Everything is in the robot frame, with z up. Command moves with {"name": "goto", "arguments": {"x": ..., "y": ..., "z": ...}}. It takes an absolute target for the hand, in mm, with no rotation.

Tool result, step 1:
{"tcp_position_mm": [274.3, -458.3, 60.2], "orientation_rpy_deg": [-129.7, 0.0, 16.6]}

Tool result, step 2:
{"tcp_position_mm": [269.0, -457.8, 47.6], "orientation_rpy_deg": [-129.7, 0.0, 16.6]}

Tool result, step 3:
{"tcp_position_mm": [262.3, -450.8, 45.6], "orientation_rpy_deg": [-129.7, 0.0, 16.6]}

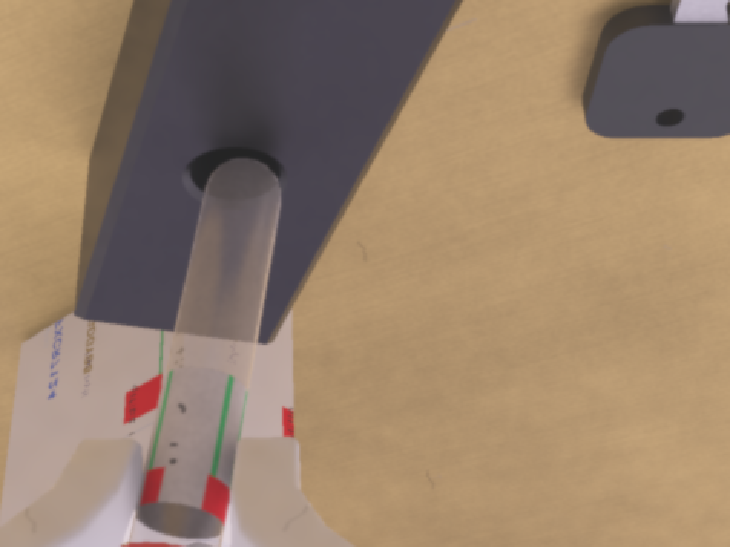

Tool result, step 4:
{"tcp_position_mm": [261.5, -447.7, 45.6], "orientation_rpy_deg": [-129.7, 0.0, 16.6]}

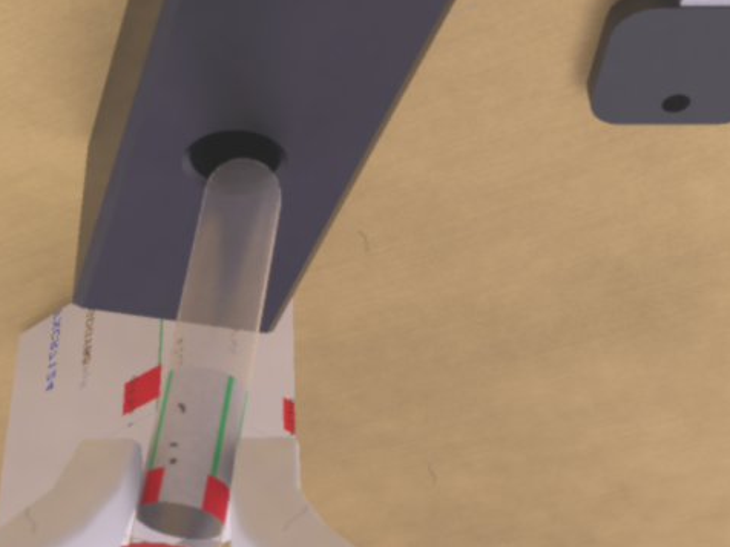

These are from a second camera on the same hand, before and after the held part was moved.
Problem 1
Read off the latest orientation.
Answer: [-129.7, 0.0, 16.6]
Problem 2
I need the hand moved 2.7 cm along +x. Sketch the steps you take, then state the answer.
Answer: Now at [261.5, -447.7, 45.6]
Move by [27.0, 0.0, 0.0]
x: 261.5 + 27.0 = 288.5
y: -447.7 + 0.0 = -447.7
z: 45.6 + 0.0 = 45.6
Answer: {"name": "goto", "arguments": {"x": 288.5, "y": -447.7, "z": 45.6}}
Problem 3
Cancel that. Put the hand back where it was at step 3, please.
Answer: {"name": "goto", "arguments": {"x": 262.3, "y": -450.8, "z": 45.6}}
